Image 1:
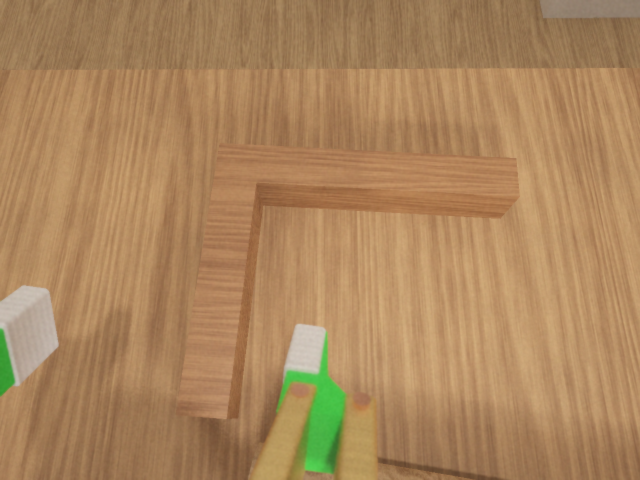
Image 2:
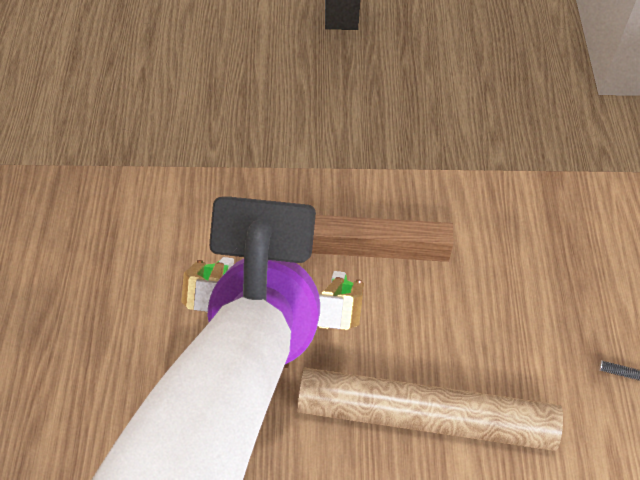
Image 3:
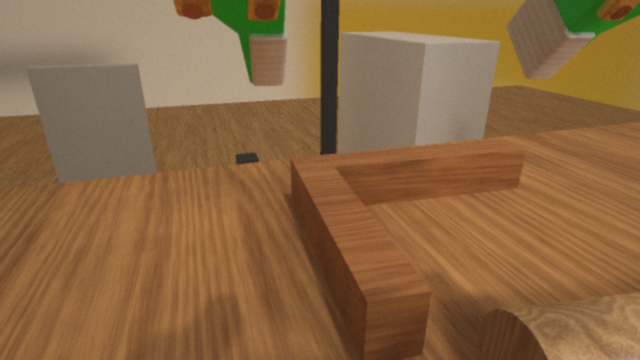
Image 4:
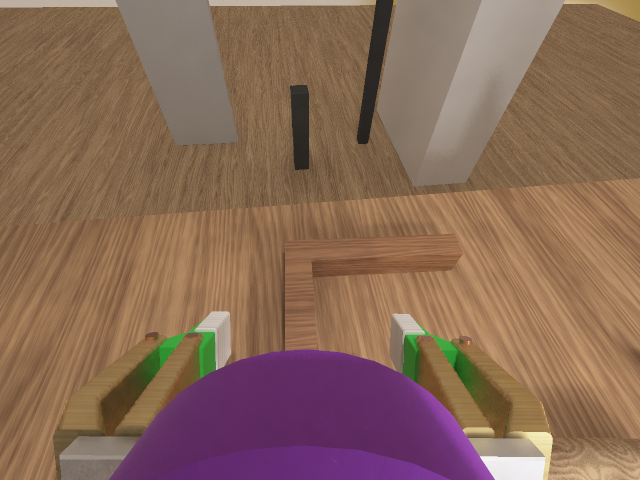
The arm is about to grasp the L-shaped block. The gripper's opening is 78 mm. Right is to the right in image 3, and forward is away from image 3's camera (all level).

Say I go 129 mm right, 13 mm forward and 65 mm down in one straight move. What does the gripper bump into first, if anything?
Nothing
